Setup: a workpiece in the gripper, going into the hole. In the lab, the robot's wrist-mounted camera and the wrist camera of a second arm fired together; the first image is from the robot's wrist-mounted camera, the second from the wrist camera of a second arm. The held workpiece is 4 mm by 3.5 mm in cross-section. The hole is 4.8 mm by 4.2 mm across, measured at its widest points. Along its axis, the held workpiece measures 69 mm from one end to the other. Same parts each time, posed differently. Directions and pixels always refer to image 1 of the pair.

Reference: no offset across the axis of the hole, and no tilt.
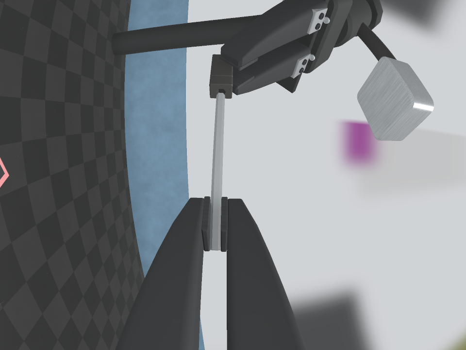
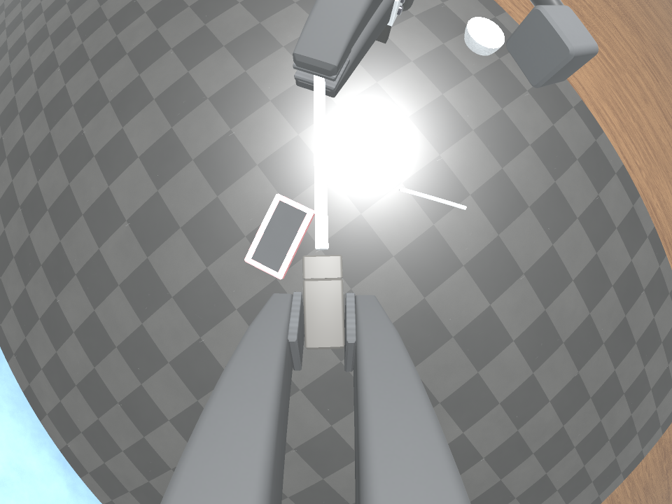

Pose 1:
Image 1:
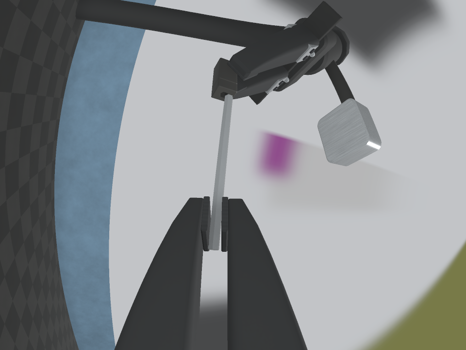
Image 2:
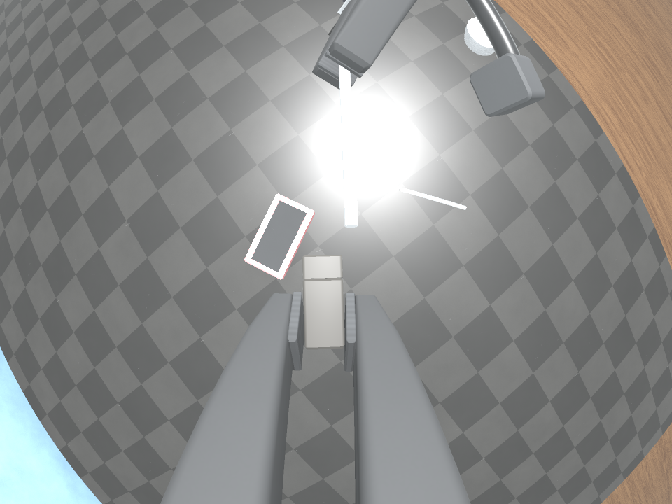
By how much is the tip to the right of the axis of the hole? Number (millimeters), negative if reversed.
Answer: +2.5
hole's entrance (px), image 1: [223, 94]
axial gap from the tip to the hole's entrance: 8.3 mm

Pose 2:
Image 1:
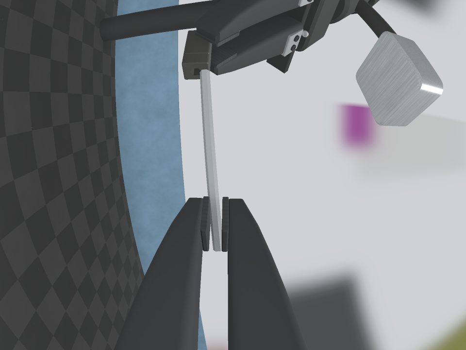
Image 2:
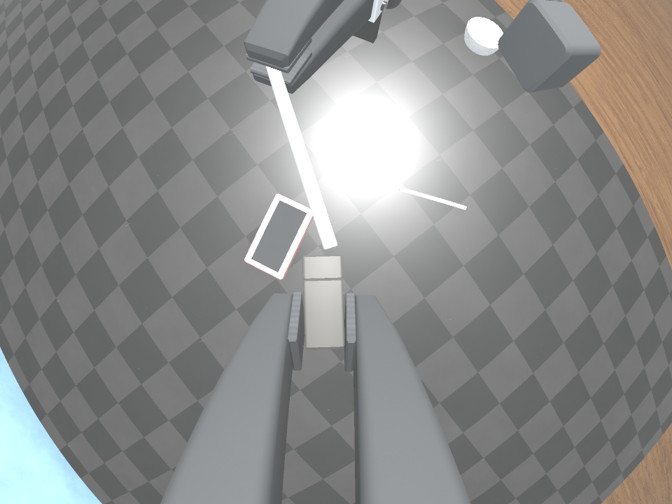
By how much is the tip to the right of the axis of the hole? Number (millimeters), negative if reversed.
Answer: +3.5
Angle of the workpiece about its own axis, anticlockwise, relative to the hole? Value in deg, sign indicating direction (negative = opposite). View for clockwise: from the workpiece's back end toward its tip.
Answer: +6
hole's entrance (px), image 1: [195, 71]
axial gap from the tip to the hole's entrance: 1.9 mm

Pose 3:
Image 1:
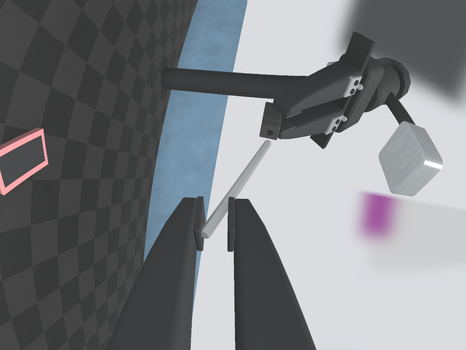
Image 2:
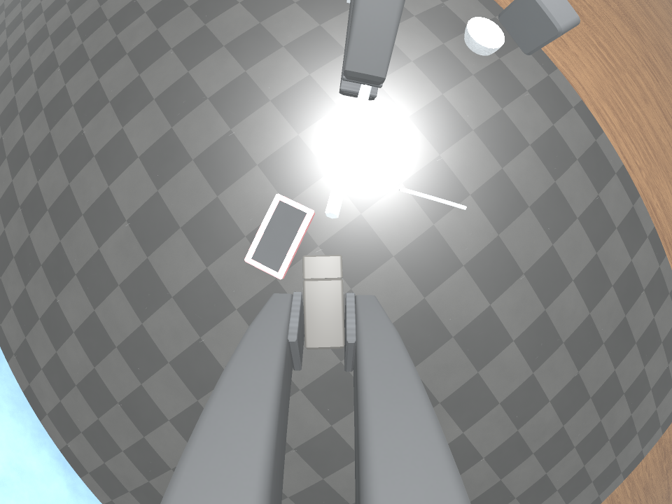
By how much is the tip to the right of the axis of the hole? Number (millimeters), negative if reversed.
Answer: +0.1
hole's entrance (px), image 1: [269, 132]
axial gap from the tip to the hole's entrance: 11.2 mm

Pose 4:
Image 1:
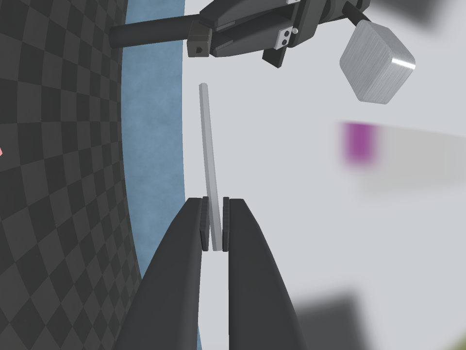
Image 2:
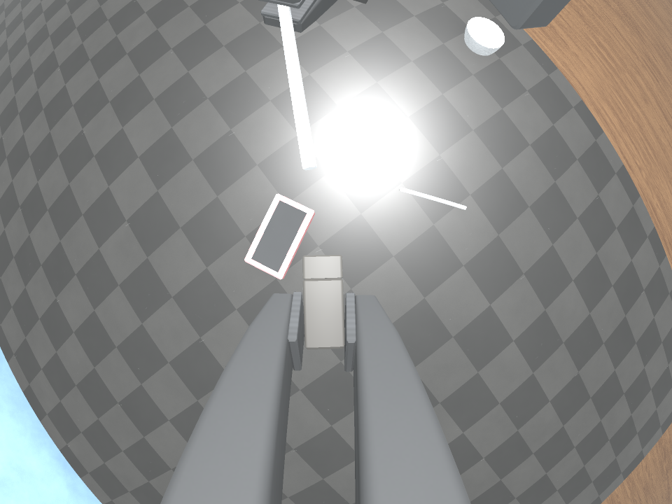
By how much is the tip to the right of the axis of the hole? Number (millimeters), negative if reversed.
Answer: +5.1
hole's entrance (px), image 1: [197, 49]
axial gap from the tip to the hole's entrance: 23.3 mm
